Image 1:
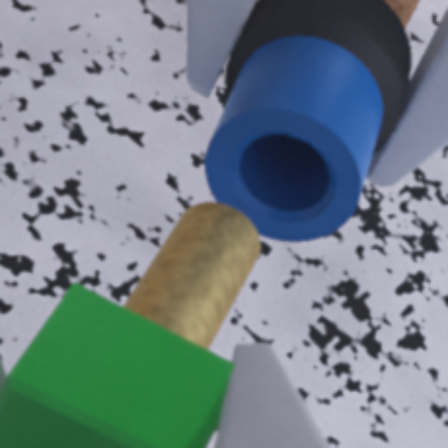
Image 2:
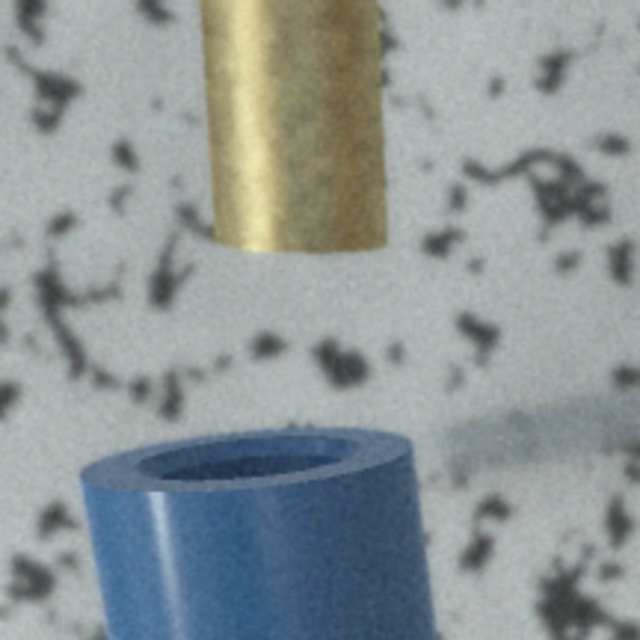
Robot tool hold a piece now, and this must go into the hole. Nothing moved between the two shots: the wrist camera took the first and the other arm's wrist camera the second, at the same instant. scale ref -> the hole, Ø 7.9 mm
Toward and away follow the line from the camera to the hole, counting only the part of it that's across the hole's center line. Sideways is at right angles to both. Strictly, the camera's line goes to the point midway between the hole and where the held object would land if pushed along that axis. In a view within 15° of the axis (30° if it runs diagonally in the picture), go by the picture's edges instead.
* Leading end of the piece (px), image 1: [218, 239]
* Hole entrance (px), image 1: [282, 177]
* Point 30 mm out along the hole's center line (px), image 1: [198, 414]
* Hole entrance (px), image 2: [249, 457]
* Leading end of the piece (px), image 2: [302, 242]
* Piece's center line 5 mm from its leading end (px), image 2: [296, 117]
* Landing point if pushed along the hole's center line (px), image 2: [330, 443]
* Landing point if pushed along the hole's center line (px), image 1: [241, 182]
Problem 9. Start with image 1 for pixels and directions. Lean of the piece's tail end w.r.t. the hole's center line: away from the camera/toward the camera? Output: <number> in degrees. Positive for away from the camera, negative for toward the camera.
-1.5
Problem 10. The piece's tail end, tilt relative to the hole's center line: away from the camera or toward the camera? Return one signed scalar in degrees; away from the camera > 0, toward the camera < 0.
-1.5
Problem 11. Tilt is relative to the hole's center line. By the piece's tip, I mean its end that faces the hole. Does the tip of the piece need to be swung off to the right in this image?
No.
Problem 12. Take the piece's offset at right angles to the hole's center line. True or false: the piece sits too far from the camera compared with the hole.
True
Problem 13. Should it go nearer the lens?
Yes
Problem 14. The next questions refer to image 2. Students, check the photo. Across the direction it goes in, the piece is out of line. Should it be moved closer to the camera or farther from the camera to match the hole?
Closer
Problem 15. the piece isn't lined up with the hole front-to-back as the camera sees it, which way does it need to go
forward, toward the camera
